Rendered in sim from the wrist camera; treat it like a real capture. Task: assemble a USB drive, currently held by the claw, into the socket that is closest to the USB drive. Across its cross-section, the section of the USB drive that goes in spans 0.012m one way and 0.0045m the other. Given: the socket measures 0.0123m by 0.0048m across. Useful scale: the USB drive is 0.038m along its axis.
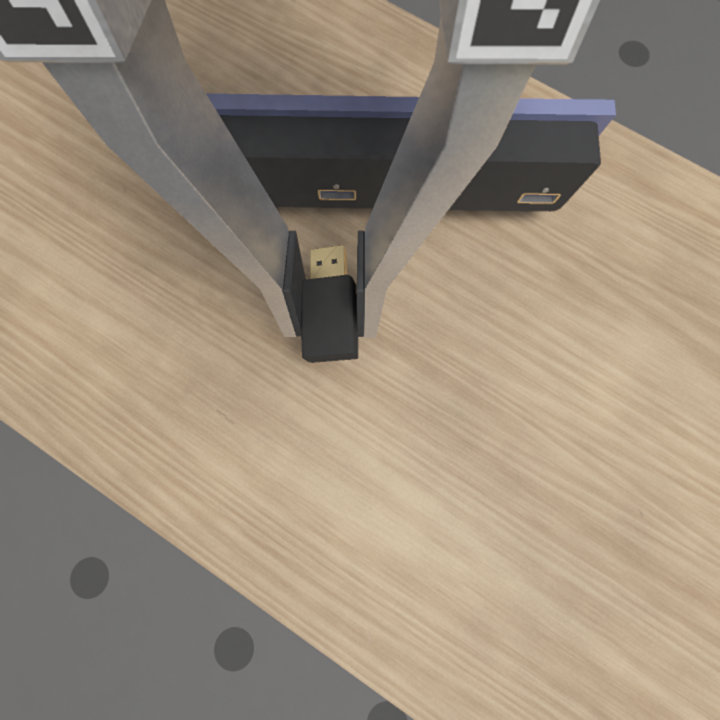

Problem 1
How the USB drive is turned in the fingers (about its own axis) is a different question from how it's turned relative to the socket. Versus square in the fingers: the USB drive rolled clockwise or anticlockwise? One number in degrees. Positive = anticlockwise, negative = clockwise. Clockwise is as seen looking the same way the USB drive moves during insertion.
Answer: 11
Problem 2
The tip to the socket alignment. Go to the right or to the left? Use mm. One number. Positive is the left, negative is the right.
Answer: -2.4
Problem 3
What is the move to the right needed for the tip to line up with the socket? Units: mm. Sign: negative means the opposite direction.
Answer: 2.4
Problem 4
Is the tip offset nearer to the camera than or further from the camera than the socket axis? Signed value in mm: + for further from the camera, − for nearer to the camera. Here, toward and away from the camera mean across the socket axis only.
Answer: -1.2
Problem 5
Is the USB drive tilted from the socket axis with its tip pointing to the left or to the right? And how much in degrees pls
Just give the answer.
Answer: left, 3 degrees
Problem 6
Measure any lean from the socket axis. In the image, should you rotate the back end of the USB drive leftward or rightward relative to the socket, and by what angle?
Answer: Leftward, 3°
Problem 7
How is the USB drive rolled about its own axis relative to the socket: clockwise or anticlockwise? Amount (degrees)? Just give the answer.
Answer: anticlockwise, 11 degrees
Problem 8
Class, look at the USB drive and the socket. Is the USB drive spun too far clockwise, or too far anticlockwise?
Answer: anticlockwise
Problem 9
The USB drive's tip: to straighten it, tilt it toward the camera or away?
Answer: Toward, by 4°.
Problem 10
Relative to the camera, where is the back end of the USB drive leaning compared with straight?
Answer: Toward the camera
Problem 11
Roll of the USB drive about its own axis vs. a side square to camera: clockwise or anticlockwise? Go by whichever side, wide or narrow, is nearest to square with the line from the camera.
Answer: anticlockwise
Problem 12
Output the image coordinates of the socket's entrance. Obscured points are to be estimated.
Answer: [337, 195]
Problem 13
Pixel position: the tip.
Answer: [328, 250]
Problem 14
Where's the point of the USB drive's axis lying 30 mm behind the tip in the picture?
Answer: [330, 333]
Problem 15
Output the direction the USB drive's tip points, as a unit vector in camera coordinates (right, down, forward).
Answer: [-0.04, -0.97, 0.23]
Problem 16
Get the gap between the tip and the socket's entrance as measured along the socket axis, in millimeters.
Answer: 21.8 mm
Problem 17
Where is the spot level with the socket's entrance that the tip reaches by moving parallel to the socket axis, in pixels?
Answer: [330, 192]
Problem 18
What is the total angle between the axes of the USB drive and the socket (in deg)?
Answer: 5 degrees
